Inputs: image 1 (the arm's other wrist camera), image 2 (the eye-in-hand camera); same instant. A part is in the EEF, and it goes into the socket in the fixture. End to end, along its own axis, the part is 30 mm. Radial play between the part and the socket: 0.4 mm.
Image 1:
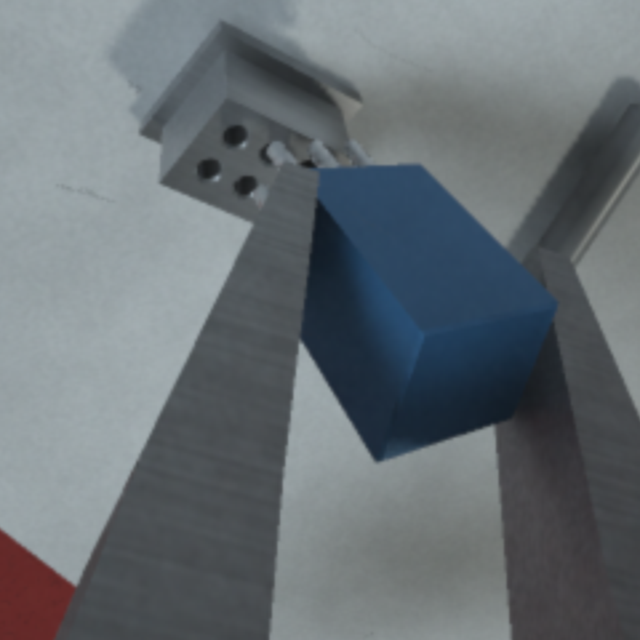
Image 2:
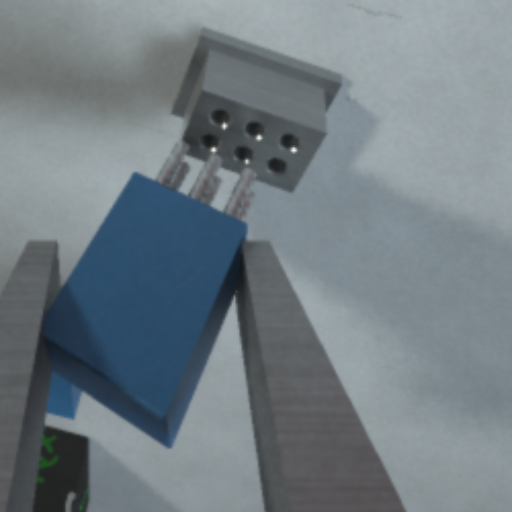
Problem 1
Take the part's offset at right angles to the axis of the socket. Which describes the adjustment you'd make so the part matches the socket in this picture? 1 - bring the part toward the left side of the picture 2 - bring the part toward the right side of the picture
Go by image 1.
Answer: 1
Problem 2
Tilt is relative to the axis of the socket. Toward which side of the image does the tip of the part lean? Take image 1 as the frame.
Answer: Left
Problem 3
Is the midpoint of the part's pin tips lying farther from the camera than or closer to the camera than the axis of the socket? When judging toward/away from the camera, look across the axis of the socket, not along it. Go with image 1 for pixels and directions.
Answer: Closer
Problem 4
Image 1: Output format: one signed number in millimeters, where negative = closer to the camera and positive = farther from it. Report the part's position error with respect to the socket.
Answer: -1.1
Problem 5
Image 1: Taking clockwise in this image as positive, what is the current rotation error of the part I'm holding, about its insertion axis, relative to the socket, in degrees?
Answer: -15.7°
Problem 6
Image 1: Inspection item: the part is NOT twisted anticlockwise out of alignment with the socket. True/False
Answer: False
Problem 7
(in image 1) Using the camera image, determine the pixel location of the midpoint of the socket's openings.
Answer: x=259, y=171
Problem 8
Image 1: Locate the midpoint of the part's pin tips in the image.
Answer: x=307, y=169
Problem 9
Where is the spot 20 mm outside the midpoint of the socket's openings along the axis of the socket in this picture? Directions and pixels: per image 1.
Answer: x=273, y=326
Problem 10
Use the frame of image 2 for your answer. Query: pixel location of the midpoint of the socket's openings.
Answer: x=248, y=143
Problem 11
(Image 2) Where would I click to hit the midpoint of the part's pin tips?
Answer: x=215, y=168
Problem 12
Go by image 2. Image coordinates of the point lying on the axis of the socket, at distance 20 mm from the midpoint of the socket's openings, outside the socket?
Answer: x=237, y=271
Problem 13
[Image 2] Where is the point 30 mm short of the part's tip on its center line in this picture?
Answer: x=104, y=388
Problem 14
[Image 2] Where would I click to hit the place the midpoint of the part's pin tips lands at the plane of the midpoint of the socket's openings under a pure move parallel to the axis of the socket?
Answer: x=217, y=155
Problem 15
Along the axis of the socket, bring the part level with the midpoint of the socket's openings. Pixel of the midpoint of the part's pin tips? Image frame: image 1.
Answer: x=304, y=153
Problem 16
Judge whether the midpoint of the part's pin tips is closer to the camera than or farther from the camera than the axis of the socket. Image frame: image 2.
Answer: Farther
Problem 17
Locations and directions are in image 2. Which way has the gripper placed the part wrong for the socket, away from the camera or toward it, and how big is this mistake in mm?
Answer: Away from the camera, 3.5 mm.
